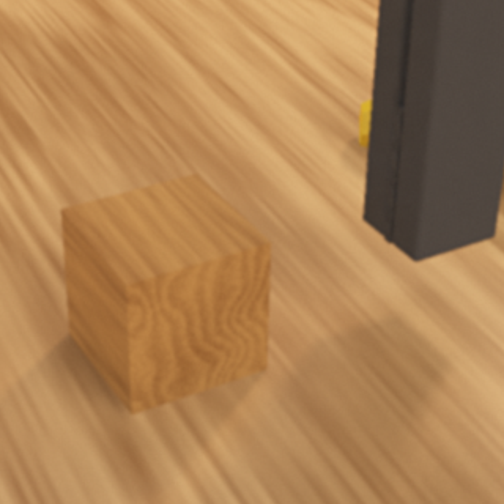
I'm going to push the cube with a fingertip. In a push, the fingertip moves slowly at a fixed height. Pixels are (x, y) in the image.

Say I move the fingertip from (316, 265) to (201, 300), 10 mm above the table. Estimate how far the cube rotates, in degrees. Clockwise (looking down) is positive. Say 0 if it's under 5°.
0
